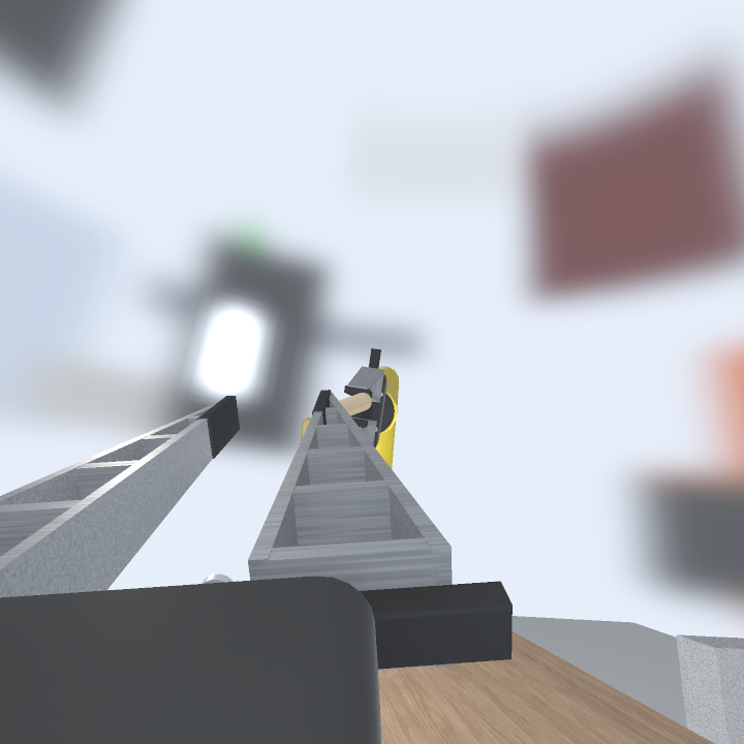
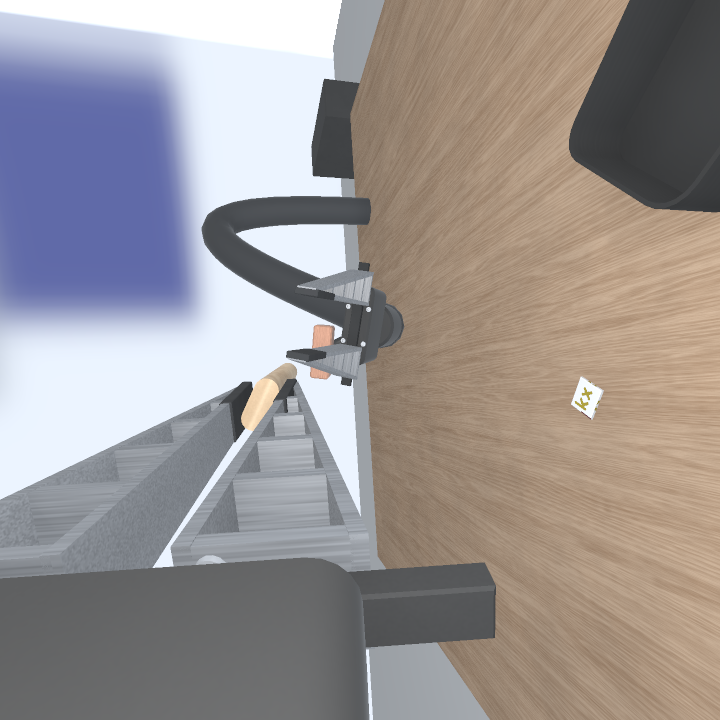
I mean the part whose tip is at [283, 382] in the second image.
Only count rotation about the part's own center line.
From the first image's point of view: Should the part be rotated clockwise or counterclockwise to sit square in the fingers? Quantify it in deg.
Clockwise, 28 degrees
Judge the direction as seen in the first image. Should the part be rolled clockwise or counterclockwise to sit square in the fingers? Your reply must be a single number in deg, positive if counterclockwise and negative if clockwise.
-28
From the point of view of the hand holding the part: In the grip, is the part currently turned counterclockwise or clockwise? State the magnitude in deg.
Clockwise, 28 degrees
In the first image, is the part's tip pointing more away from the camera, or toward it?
Toward
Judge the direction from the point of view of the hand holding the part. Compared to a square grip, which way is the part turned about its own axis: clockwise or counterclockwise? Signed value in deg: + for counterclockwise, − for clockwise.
-28
